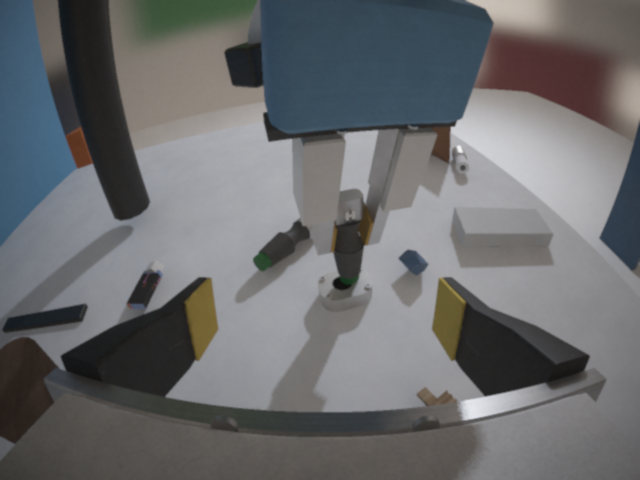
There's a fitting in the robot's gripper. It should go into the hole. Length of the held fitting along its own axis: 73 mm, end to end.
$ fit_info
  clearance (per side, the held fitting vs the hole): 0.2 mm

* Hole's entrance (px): (342, 282)
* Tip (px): (349, 277)
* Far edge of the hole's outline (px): (342, 275)
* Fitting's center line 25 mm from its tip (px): (348, 253)
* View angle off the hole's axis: 44°
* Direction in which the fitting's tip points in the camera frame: [0.09, 0.78, 0.62]
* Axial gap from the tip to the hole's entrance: 1 mm
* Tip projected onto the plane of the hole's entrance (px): (349, 278)
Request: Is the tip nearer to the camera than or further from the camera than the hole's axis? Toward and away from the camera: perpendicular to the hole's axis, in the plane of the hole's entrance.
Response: Further
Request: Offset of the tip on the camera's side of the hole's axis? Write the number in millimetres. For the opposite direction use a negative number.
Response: -5
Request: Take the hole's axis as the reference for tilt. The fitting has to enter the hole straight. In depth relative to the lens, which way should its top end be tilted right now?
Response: Away from the lens
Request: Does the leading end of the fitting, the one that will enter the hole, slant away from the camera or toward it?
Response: away
